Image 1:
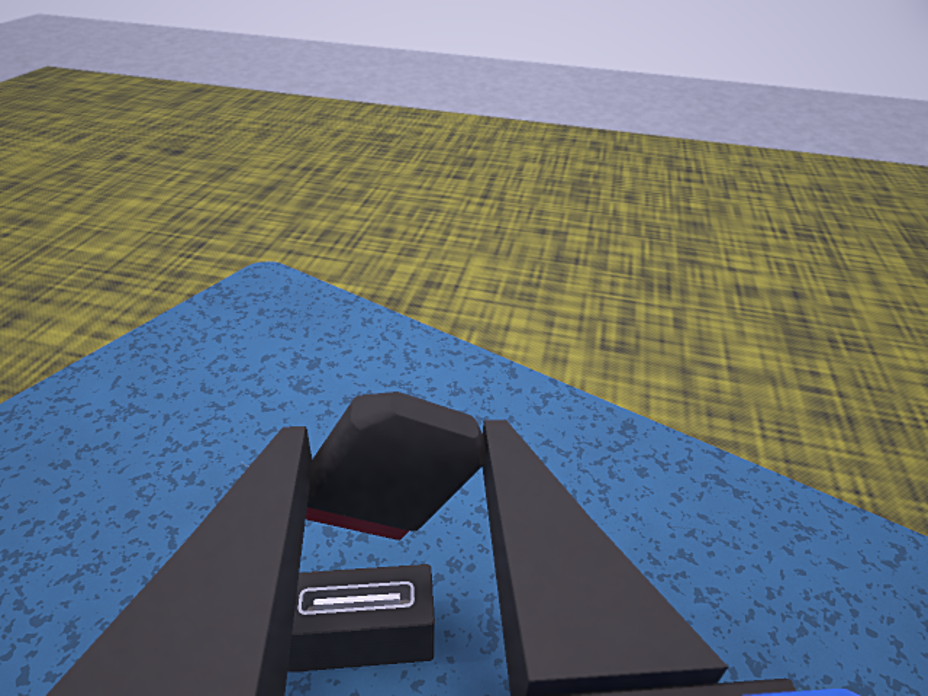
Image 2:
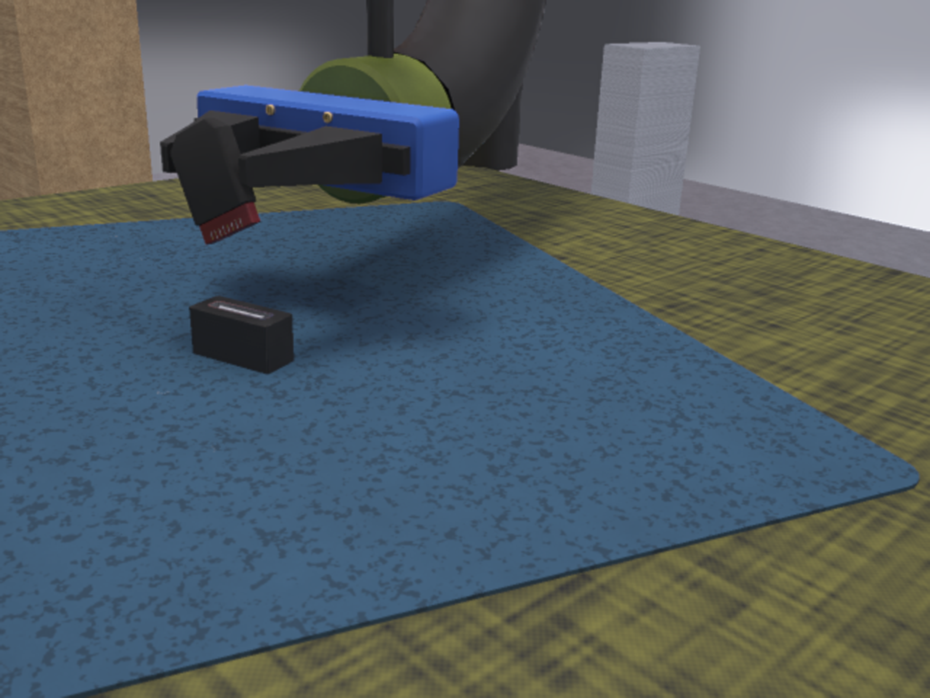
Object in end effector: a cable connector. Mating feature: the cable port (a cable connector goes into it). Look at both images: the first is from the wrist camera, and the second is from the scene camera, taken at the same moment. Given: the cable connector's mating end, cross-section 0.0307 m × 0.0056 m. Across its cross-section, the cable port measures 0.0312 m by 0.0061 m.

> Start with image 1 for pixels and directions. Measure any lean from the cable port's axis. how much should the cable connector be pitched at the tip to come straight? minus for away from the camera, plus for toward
+11.5°

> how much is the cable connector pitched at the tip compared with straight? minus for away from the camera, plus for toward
-11.5°

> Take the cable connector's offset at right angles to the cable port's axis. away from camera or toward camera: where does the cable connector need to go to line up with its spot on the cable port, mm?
toward camera, 1.7 mm

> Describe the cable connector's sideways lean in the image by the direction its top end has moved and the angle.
Right, 25.9°
